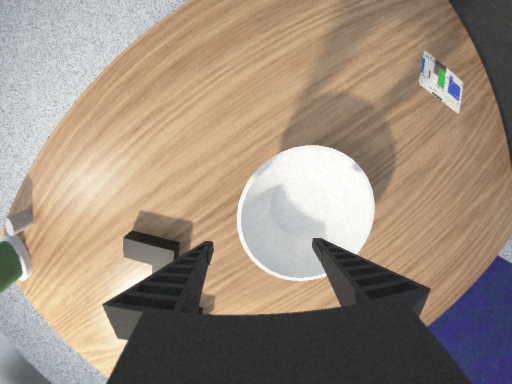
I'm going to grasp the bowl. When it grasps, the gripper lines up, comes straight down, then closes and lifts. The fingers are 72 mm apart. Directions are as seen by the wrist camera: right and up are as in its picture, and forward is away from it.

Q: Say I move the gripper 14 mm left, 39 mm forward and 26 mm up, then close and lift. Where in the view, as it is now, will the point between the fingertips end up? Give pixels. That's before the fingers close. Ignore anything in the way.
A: [246, 205]

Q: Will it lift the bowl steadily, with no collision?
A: No
